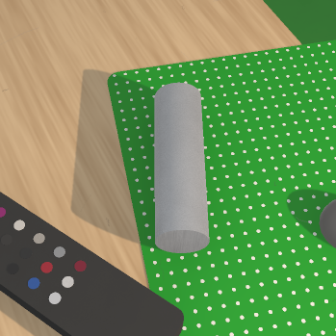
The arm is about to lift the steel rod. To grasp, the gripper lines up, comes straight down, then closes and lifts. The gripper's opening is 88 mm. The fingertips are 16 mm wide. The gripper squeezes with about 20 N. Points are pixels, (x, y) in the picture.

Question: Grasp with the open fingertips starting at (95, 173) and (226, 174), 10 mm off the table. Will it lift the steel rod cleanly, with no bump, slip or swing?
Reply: Yes
